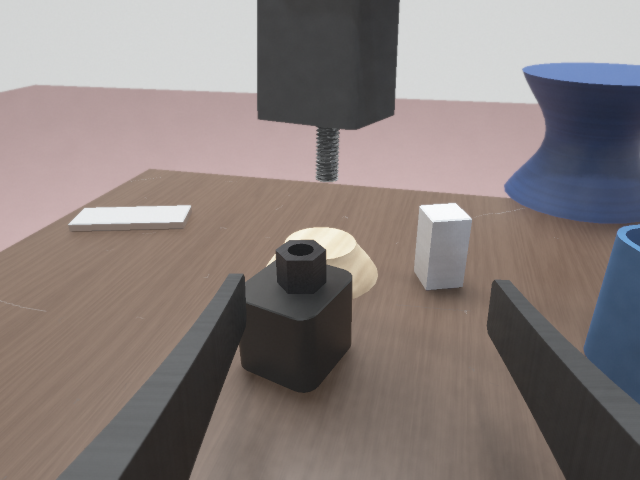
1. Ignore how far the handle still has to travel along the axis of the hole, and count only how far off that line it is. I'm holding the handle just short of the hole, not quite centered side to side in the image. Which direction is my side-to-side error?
Rightward.
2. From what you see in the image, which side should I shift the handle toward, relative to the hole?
The left
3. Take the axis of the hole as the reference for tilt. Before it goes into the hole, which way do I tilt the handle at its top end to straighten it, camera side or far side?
Camera side
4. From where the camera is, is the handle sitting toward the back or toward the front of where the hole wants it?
back
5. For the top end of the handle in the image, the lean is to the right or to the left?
right
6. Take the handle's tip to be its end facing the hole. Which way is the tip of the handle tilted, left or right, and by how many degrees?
Left, 2 degrees
